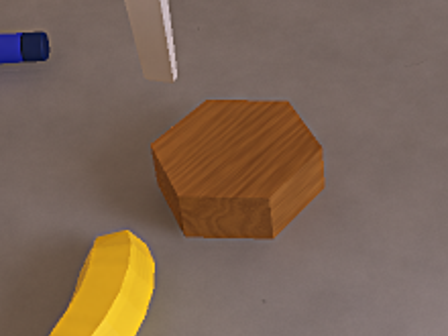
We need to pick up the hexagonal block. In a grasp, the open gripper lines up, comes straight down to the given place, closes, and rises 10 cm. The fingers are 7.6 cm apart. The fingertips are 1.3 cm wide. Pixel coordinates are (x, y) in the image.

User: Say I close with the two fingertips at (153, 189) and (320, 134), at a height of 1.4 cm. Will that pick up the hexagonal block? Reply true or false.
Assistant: true
